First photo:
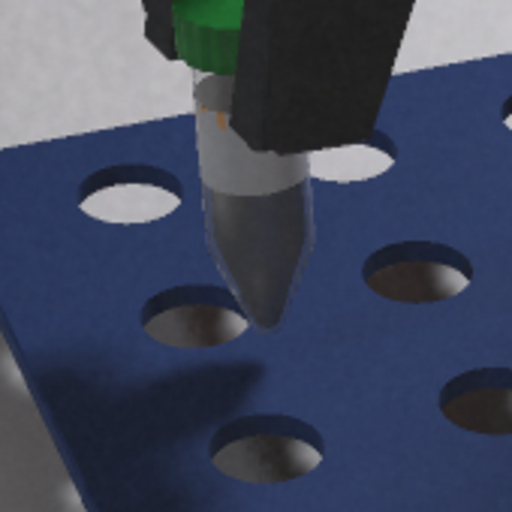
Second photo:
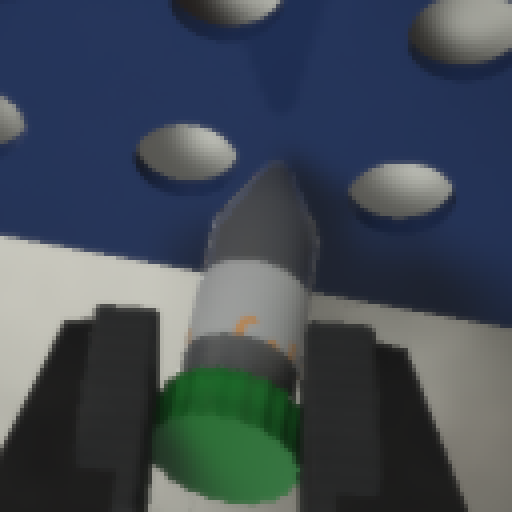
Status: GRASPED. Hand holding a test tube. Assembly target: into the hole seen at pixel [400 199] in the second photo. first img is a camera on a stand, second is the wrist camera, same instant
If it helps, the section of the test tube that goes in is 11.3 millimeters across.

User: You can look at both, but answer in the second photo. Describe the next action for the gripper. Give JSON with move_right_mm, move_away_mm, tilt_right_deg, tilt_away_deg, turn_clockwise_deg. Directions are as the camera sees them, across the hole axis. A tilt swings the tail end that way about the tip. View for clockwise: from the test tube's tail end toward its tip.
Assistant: {"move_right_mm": 13.5, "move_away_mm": 8.8, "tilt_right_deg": 7, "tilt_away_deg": 1, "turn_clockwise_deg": 0}

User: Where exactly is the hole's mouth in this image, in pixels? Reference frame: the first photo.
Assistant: (266, 448)

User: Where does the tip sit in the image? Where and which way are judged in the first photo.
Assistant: (268, 328)

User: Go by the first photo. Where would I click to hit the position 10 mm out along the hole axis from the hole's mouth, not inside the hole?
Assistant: (264, 367)

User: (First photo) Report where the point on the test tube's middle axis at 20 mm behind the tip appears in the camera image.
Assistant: (254, 158)

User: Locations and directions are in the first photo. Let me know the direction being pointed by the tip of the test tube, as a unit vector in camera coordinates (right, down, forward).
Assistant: [0.08, 0.94, 0.35]

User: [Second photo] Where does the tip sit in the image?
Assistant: (278, 168)

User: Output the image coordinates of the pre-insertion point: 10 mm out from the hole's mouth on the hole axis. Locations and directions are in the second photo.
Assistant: (405, 266)

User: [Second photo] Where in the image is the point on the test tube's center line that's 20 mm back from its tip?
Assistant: (251, 306)

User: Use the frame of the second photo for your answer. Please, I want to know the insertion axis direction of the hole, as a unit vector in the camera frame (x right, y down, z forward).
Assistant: [0.17, -0.66, 0.73]

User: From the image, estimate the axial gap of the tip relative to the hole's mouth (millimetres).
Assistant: 3.6

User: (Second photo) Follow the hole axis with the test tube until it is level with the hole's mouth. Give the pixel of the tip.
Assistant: (278, 145)

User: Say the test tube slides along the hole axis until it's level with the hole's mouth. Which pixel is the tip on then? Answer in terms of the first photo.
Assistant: (269, 356)
